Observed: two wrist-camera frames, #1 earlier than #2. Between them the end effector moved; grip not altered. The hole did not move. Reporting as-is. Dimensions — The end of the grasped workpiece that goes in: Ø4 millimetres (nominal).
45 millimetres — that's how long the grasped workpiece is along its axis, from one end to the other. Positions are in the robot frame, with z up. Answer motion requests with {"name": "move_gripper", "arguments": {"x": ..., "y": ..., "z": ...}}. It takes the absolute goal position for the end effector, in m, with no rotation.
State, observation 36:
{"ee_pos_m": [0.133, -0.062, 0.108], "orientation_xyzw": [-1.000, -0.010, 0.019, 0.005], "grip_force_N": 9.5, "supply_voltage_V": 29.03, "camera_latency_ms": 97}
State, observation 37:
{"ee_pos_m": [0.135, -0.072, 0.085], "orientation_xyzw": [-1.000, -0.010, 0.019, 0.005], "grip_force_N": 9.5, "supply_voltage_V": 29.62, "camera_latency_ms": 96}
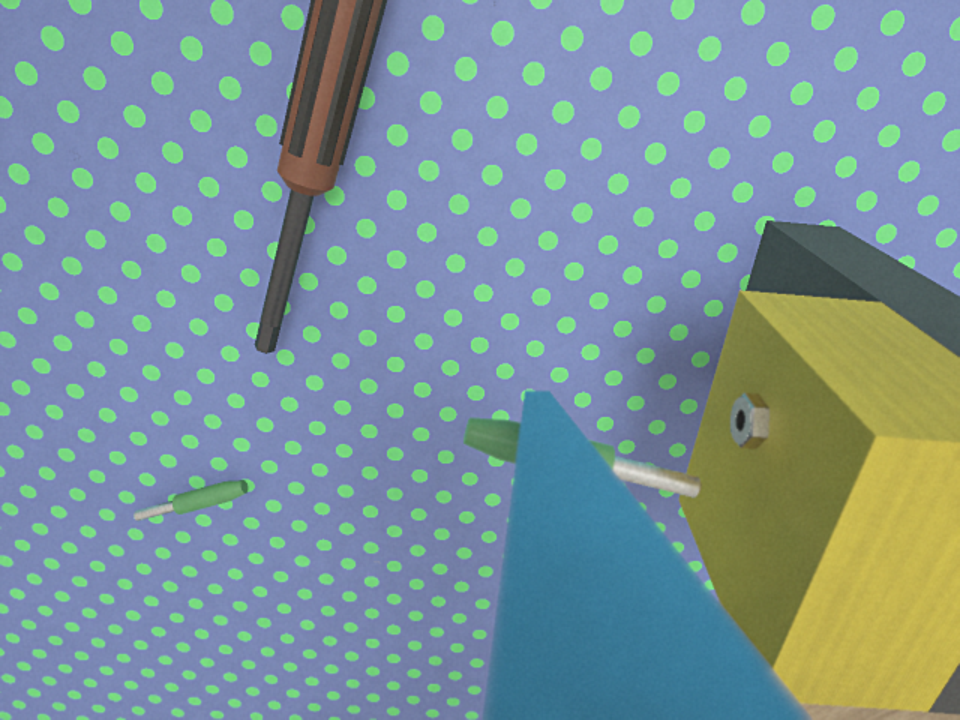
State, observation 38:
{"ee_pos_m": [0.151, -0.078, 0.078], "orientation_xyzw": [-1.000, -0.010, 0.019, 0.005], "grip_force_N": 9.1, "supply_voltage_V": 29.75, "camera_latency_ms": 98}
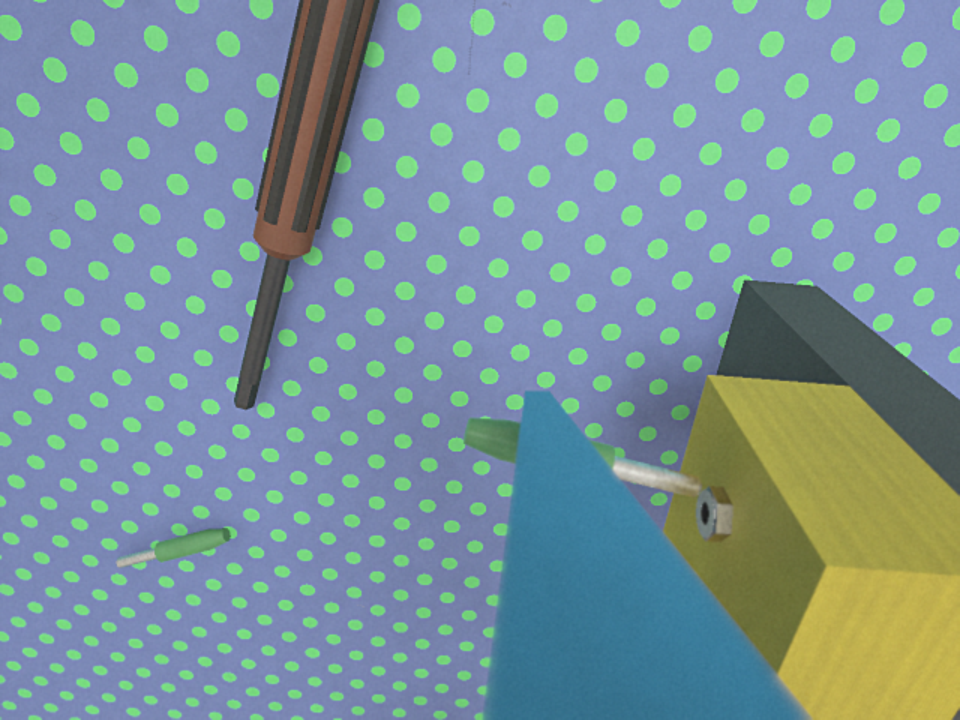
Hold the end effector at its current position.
{"name": "move_gripper", "arguments": {"x": 0.151, "y": -0.078, "z": 0.078}}
